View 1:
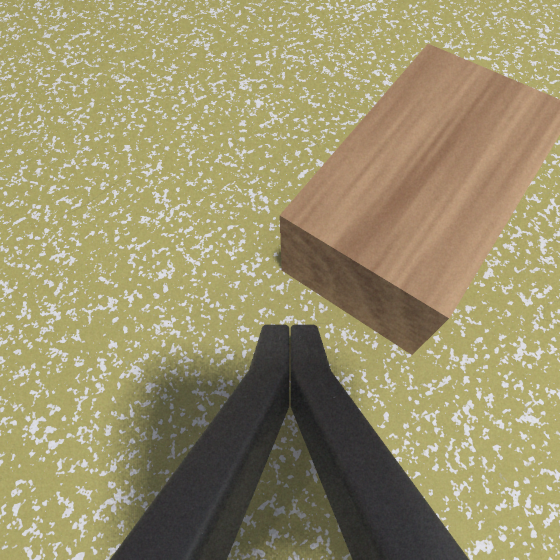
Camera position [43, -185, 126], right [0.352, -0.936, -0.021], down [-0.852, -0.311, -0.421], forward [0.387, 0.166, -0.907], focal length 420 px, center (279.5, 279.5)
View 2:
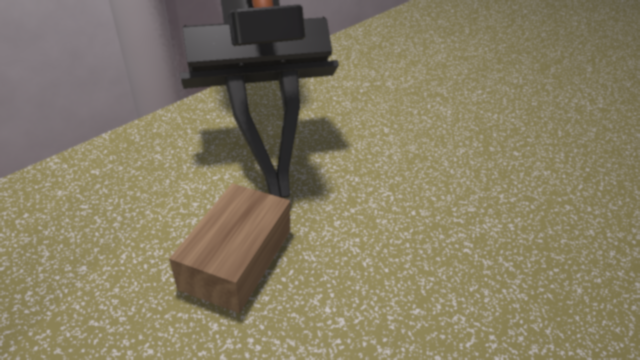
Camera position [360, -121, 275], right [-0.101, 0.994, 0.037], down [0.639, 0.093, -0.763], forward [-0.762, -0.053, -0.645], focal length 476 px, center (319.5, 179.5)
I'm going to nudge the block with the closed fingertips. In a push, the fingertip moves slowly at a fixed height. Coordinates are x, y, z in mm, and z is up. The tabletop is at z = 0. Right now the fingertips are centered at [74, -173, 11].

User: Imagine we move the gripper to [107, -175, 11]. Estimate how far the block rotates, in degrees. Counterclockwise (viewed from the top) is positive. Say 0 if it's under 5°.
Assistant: -7
